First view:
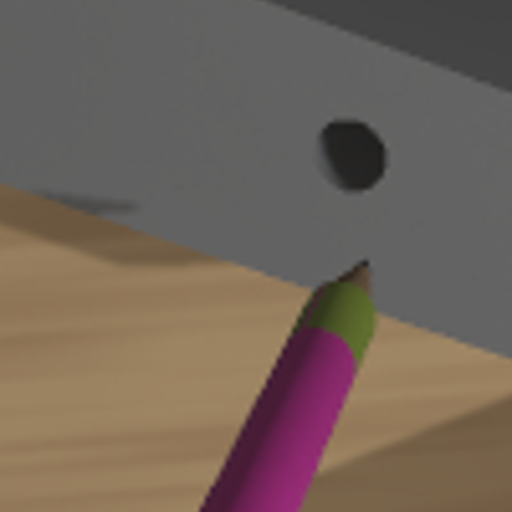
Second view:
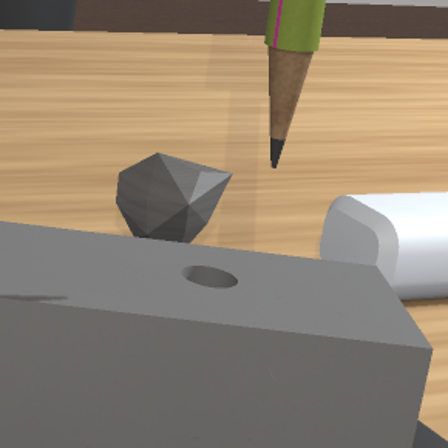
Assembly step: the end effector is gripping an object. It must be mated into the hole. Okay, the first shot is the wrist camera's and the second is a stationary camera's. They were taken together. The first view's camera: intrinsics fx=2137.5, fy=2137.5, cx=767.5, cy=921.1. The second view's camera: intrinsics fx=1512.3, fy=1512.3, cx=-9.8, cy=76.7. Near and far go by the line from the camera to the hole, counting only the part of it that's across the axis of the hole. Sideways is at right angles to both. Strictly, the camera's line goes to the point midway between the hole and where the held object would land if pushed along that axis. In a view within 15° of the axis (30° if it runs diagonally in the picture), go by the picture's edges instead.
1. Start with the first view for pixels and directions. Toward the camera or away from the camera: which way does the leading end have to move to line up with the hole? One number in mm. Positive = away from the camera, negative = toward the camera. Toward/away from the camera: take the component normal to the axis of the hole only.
-3.5

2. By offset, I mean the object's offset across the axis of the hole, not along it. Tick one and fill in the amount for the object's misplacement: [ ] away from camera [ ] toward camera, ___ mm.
Away from camera, 3.5 mm

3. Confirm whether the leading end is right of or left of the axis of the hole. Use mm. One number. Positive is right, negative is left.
5.6

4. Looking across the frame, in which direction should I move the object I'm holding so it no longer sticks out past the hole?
To the left.

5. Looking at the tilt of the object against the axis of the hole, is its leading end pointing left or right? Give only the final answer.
right

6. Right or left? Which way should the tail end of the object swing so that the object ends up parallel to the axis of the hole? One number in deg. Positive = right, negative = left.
2

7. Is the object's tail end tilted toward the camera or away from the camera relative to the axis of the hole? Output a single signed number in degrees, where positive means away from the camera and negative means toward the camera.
-2

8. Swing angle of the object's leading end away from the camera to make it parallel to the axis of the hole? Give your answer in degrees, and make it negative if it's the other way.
-2
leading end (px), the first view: (366, 262)
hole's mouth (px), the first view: (350, 156)
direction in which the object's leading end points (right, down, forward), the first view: [-0.01, -0.57, 0.82]
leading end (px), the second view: (273, 167)
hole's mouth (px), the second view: (209, 276)
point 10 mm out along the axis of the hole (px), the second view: (220, 210)
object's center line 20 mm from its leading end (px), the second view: (294, 23)
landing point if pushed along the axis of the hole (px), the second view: (250, 292)
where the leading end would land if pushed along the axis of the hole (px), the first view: (386, 206)
